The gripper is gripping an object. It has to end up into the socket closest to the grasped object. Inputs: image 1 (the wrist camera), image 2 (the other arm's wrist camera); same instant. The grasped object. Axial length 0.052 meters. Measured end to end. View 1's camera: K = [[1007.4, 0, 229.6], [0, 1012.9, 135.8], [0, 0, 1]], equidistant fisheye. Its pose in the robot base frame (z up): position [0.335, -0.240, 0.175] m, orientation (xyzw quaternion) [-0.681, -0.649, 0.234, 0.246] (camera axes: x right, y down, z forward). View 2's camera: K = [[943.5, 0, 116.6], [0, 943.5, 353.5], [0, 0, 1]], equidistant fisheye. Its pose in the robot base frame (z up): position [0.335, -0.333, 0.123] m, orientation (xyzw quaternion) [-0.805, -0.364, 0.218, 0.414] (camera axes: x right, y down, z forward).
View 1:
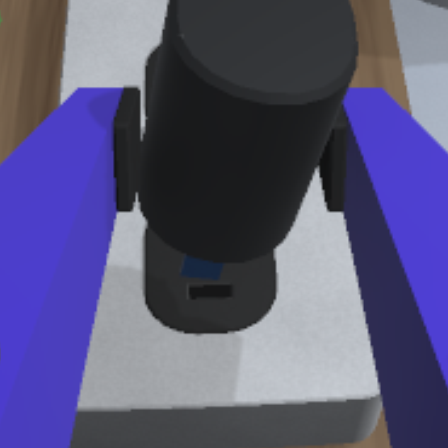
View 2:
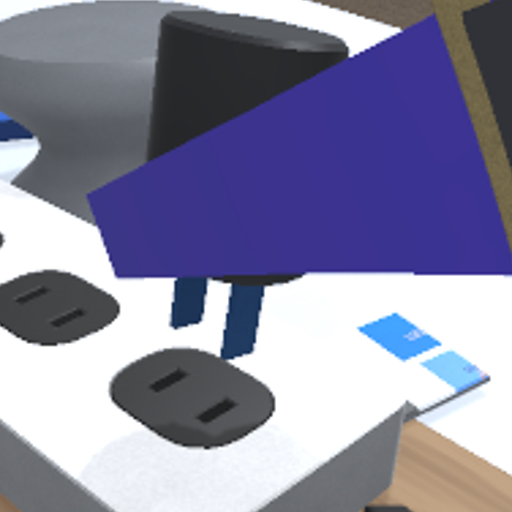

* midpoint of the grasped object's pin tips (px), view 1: (199, 243)
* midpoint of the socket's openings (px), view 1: (208, 260)
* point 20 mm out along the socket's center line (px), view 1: (206, 195)
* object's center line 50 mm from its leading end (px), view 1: (262, 25)
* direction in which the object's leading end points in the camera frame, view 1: [-0.18, 0.64, 0.75]
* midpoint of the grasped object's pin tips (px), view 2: (210, 340)
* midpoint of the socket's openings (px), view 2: (191, 394)
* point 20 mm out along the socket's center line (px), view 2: (190, 299)
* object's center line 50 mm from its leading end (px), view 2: (253, 40)
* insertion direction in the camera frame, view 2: [0.05, 0.83, 0.56]
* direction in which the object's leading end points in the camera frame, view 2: [-0.09, 0.88, 0.46]
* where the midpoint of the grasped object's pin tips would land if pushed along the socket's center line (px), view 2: (209, 413)
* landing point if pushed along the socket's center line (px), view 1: (201, 290)
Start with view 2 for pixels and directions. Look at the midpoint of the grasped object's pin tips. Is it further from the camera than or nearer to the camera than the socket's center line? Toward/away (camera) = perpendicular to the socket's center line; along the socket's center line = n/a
nearer
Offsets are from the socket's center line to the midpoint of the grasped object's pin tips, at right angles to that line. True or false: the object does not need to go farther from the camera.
False
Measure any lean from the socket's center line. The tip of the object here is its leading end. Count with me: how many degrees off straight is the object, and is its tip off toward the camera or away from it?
7.4 degrees, toward the camera.
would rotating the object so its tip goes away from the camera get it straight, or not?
yes
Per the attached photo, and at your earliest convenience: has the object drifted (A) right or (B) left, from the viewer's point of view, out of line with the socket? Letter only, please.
A
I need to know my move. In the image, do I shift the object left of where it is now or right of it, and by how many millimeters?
Left of it, 3 mm
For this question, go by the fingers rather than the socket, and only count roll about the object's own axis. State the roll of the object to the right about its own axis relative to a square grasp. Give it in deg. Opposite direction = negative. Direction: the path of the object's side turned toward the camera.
0.1
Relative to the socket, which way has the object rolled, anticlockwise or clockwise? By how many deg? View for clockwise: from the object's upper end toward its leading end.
clockwise, 2.8°
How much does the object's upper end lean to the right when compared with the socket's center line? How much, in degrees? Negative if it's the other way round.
7.5
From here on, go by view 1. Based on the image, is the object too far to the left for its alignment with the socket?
Yes
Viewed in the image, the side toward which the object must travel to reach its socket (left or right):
Right
